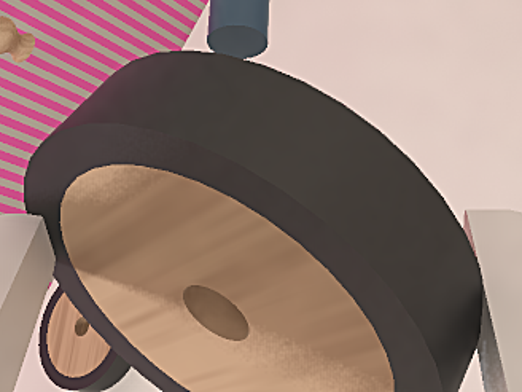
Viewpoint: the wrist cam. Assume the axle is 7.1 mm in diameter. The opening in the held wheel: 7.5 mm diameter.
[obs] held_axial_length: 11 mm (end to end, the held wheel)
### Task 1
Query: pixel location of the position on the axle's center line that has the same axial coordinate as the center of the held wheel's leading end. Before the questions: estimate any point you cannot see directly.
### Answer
(227, 217)
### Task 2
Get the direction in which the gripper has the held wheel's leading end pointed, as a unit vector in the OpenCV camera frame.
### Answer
[0.47, -0.55, 0.70]
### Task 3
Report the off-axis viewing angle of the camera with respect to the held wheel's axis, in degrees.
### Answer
58
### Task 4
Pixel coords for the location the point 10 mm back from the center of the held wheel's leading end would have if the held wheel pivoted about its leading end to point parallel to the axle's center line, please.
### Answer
(272, 325)
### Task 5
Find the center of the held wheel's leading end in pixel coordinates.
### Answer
(274, 227)
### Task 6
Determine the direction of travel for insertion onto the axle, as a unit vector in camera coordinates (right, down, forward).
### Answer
[0.00, -0.81, 0.59]
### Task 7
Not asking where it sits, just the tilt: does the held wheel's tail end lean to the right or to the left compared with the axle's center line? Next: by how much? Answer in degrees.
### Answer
29° left
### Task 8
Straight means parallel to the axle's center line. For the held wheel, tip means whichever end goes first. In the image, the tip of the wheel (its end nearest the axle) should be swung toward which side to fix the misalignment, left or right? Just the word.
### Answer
left
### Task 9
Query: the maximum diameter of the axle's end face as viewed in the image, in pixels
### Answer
61
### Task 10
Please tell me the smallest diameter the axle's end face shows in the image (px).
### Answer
34
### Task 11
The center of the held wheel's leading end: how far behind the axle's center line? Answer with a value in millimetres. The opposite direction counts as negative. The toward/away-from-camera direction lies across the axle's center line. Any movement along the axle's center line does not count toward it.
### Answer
2
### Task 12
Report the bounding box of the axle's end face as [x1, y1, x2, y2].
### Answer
[207, 25, 267, 59]
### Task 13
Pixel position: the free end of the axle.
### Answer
(237, 42)
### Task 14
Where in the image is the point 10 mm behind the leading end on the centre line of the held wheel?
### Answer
(223, 301)
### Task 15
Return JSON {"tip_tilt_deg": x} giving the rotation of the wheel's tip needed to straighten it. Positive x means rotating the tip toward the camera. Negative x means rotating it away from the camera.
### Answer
{"tip_tilt_deg": 14}
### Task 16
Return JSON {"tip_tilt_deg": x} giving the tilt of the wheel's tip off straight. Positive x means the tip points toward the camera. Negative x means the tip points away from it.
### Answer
{"tip_tilt_deg": -14}
